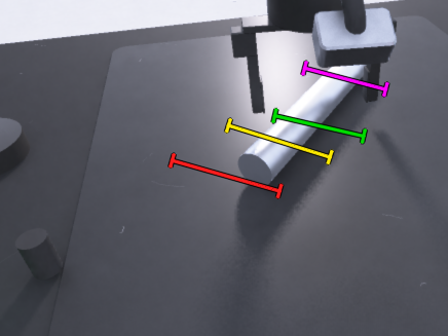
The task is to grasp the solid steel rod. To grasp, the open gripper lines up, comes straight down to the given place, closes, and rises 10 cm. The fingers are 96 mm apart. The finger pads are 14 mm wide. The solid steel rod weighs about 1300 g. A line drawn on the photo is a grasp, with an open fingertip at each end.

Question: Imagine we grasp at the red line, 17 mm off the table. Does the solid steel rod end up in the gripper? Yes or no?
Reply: No
